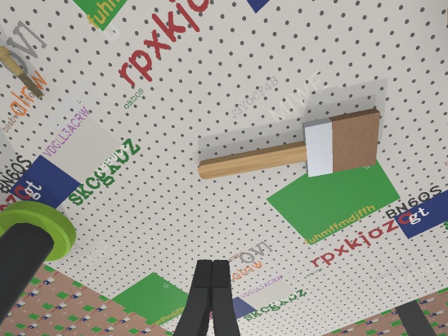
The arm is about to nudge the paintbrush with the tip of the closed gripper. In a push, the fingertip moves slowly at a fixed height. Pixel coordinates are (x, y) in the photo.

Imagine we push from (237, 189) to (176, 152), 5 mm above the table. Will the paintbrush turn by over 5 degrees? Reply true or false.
true

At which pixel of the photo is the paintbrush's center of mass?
(306, 150)

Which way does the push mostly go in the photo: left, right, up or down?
left
